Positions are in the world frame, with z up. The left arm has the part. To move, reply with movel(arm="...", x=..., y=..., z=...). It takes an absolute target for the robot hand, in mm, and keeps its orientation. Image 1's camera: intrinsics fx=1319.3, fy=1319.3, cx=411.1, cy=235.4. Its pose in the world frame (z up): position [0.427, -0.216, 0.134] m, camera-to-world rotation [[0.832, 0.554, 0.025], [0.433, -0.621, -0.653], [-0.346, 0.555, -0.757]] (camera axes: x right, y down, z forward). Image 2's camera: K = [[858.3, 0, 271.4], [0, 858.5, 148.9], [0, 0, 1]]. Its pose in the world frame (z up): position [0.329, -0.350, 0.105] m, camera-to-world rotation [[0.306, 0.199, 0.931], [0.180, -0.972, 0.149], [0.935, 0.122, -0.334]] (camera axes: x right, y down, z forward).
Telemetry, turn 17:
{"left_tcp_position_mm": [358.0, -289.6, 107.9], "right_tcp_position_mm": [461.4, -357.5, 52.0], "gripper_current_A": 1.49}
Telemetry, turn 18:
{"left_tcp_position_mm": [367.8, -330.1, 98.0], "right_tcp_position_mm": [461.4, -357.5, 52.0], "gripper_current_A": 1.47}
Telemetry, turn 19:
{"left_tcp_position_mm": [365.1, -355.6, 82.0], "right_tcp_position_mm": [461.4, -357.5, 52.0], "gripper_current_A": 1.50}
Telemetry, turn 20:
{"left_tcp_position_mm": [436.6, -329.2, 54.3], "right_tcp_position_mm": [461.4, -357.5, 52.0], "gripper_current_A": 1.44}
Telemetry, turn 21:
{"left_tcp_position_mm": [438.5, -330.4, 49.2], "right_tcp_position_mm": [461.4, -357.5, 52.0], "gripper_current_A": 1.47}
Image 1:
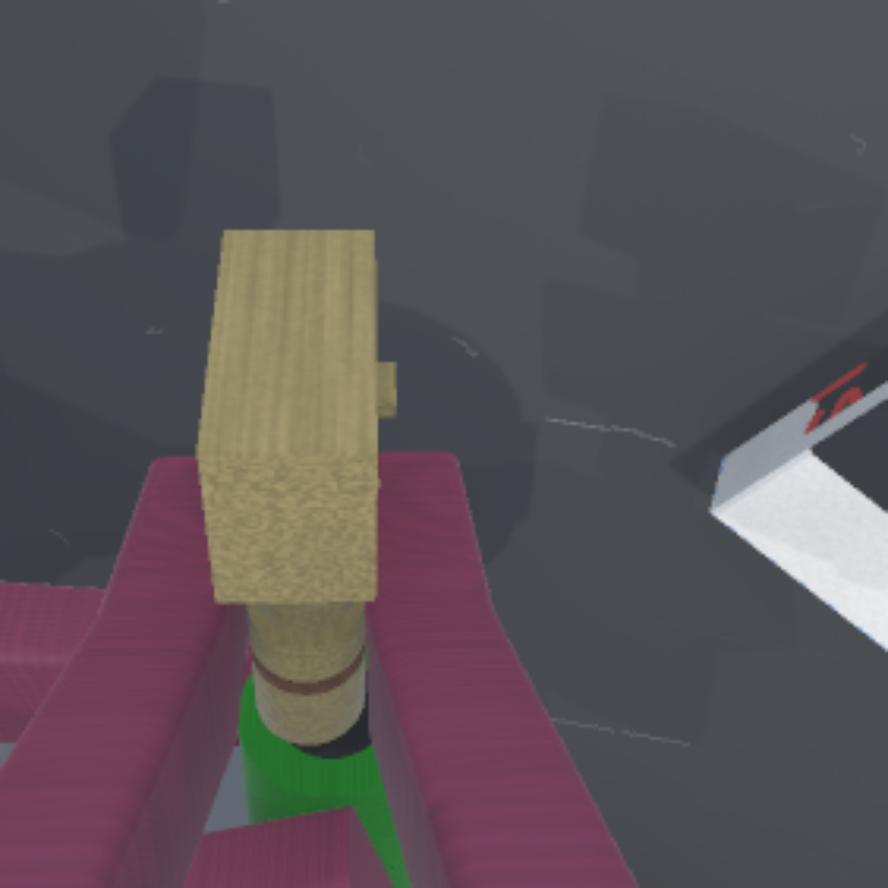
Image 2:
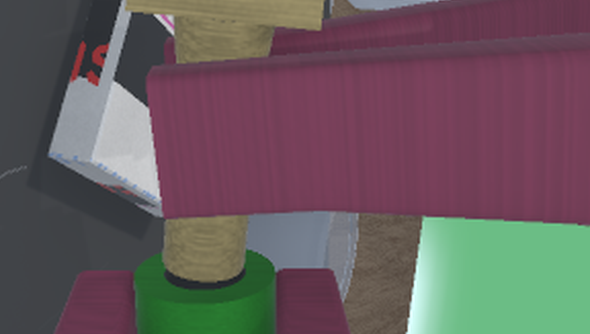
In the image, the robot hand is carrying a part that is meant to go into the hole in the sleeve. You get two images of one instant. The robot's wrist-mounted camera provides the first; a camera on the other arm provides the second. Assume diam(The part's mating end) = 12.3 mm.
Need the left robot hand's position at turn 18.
[367.8, -330.1, 98.0]
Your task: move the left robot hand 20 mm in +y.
movel(arm="left", x=438.5, y=-310.4, z=49.2)
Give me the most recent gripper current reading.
1.47 A
